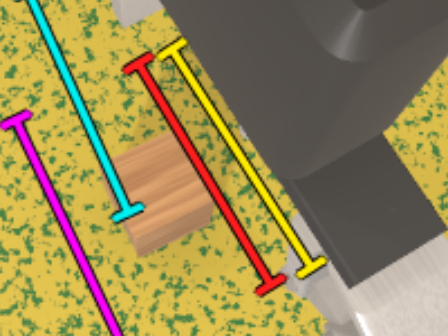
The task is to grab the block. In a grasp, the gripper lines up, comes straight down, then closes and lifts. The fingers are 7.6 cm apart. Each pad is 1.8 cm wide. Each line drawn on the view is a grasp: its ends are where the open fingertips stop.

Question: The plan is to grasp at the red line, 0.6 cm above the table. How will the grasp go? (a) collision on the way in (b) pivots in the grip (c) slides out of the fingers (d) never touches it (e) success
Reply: e
